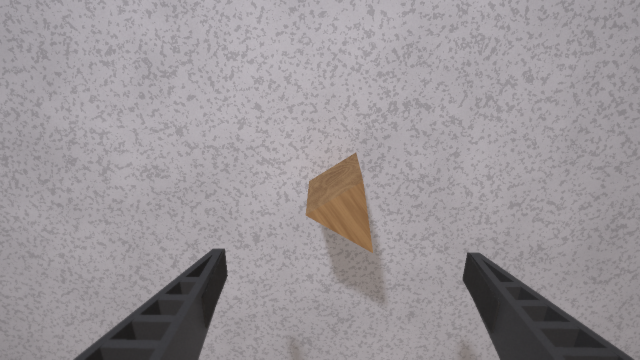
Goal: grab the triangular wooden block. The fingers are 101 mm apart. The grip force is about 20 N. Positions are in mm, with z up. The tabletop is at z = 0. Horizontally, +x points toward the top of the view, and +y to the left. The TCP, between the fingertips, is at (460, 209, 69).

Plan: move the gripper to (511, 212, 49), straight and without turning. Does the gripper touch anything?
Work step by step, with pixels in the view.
Path of the gripper's tip: (345, 264) to (337, 134)
Height above the table: 69 mm to 49 mm
Nothing is in the way.
Answer: No
